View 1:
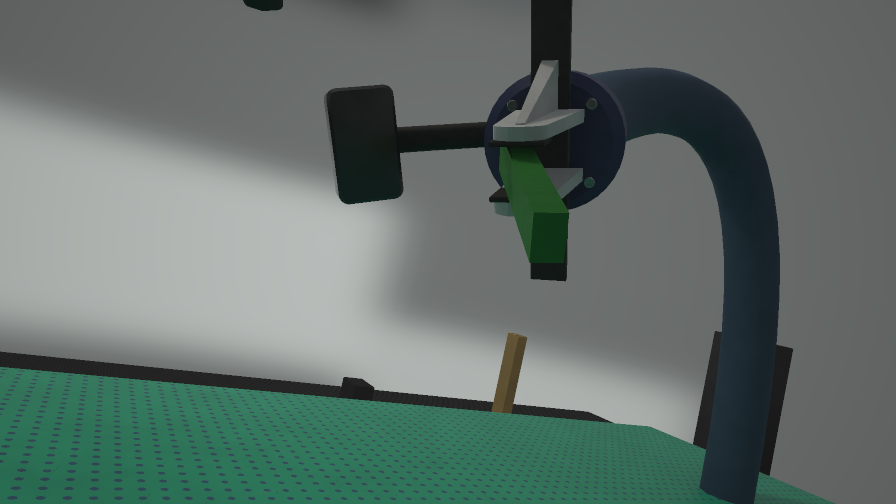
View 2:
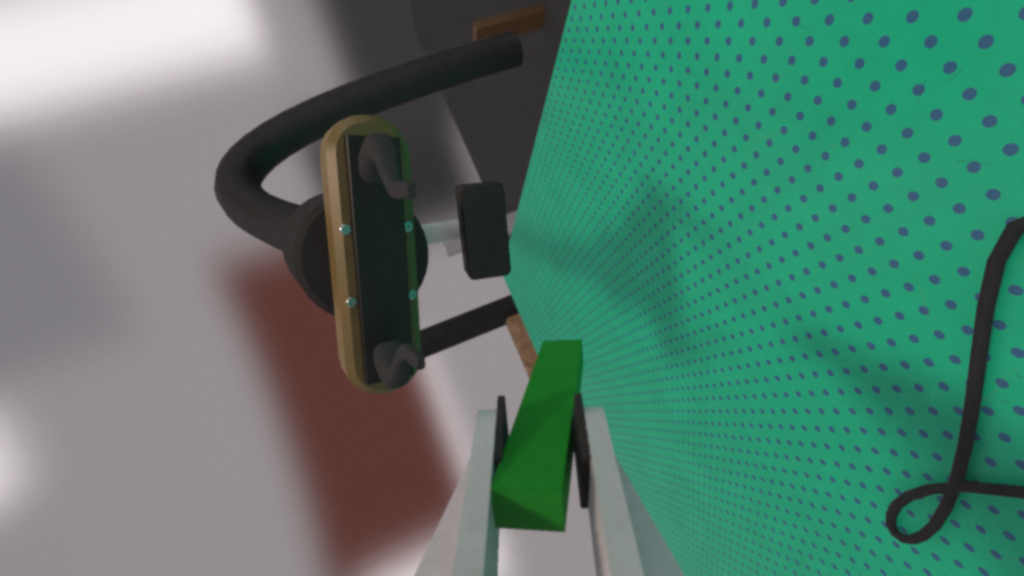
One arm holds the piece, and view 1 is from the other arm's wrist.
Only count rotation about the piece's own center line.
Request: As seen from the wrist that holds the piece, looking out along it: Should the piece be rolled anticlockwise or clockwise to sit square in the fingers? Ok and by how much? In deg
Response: clockwise, 3.1°
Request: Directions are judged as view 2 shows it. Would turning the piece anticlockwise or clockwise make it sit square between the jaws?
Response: clockwise
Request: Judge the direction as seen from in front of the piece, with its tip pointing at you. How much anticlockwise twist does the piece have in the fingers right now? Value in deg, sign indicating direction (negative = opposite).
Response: -3.1
